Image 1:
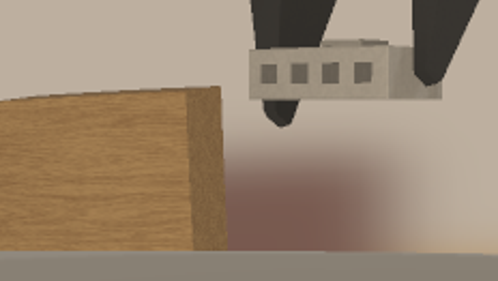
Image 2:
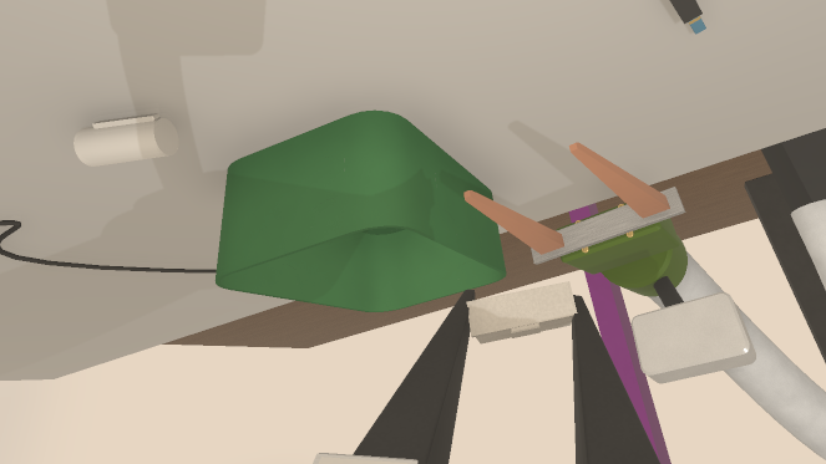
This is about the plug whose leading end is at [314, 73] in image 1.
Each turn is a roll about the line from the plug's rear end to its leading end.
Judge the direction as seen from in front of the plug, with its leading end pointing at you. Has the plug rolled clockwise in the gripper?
yes
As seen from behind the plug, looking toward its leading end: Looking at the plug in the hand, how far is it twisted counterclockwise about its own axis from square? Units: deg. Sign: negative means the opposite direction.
14.2
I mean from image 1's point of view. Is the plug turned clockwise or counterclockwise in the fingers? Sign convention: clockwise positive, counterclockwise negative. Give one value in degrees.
14.2
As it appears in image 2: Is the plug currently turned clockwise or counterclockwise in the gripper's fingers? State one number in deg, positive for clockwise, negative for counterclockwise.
-14.2
